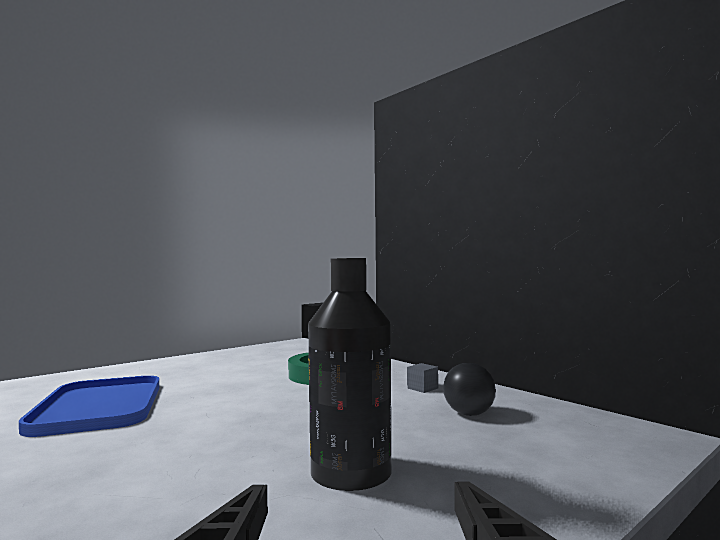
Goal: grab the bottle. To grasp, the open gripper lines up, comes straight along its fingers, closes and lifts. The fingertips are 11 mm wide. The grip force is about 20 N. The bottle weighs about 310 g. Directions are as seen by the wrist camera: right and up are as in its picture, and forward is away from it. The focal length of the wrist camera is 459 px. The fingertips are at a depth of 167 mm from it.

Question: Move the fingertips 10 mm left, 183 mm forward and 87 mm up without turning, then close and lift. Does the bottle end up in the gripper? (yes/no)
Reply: no

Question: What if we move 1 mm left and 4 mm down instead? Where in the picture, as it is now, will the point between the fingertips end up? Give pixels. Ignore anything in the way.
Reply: (359, 507)

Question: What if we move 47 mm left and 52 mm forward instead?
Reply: (262, 443)

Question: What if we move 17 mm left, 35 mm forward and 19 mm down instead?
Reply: (322, 500)

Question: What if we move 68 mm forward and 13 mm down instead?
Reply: (360, 456)

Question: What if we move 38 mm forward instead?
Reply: (360, 454)

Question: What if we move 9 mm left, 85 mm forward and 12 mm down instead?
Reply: (344, 442)
